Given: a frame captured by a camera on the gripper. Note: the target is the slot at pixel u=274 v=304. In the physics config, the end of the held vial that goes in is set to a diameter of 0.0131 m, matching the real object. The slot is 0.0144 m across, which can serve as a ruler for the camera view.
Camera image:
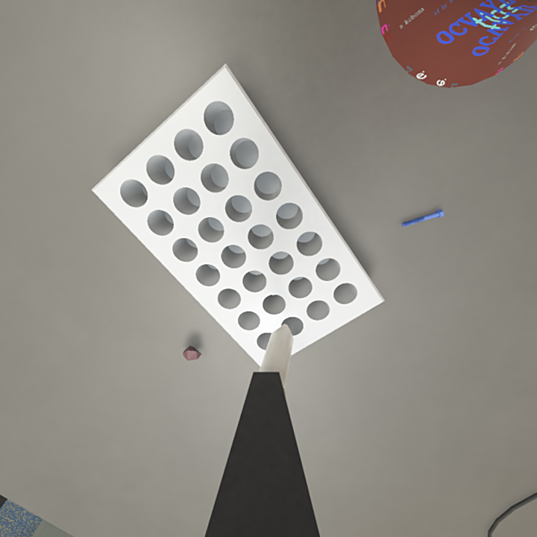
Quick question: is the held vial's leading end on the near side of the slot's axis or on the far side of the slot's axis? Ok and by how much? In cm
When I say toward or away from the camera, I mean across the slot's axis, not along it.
1.02 cm to the far side
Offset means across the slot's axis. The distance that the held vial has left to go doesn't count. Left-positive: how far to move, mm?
6.0 mm
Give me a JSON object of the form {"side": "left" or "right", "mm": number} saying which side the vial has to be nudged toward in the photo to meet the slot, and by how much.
{"side": "left", "mm": 6.0}
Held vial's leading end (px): (285, 326)
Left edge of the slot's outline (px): (262, 305)
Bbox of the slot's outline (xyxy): [262, 294, 285, 315]
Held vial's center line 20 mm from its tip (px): (279, 348)
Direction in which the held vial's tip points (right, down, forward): [0.21, -0.38, 0.90]
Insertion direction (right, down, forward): [0.00, -0.37, 0.93]
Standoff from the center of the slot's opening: 0.85 cm
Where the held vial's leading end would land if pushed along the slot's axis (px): (284, 318)
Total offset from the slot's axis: 1.18 cm
